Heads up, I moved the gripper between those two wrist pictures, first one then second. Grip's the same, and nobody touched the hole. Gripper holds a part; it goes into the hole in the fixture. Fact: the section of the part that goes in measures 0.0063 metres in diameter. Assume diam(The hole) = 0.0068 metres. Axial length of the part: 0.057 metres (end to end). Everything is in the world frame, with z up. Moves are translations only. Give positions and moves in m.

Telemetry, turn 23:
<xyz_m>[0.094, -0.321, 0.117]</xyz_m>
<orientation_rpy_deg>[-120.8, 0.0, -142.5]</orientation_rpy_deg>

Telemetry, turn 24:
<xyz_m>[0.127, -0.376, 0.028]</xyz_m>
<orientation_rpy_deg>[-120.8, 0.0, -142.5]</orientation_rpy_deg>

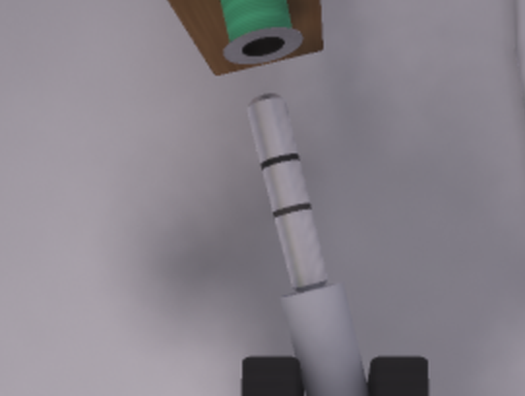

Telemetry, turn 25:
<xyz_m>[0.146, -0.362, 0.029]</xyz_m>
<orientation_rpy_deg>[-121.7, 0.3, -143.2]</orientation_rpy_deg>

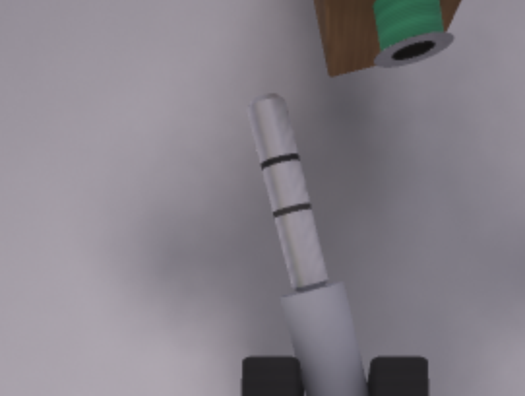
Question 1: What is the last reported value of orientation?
[-121.7, 0.3, -143.2]
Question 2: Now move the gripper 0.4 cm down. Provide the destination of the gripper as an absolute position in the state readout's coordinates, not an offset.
[0.146, -0.362, 0.025]
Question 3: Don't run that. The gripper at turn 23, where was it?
[0.094, -0.321, 0.117]
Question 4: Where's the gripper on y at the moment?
-0.362
